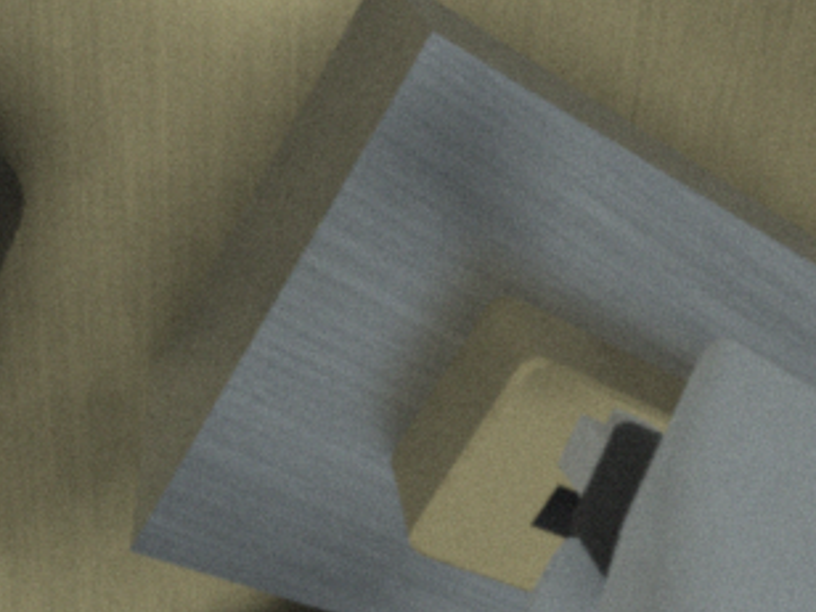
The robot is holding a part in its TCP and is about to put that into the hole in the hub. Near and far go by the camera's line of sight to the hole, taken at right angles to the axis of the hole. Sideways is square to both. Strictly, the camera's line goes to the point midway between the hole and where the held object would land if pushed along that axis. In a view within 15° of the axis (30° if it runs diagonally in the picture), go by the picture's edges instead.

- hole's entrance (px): (580, 519)
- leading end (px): (612, 456)
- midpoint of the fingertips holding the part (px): (685, 483)
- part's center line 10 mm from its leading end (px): (635, 481)
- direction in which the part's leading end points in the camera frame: [-0.25, -0.17, 0.95]
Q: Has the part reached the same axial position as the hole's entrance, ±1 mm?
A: no
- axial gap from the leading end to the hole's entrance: 11.1 mm
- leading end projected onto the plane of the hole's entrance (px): (585, 409)
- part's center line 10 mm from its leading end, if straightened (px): (639, 505)
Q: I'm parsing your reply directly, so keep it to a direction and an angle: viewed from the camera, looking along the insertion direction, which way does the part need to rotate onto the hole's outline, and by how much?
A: clockwise 4°
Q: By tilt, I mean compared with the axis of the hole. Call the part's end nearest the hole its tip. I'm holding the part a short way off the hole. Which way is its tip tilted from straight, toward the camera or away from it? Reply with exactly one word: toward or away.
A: away
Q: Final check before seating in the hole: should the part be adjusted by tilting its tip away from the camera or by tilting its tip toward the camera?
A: It should be adjusted by tilting its tip 17° toward the camera.
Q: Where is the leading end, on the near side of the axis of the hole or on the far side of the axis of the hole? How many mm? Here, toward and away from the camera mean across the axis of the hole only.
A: near side, 15.4 mm
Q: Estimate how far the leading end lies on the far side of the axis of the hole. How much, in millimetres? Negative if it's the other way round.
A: -15.4
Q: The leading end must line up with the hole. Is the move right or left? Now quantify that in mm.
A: left, 7.0 mm
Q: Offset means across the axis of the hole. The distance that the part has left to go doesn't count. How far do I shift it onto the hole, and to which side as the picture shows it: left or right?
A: 7.0 mm to the left
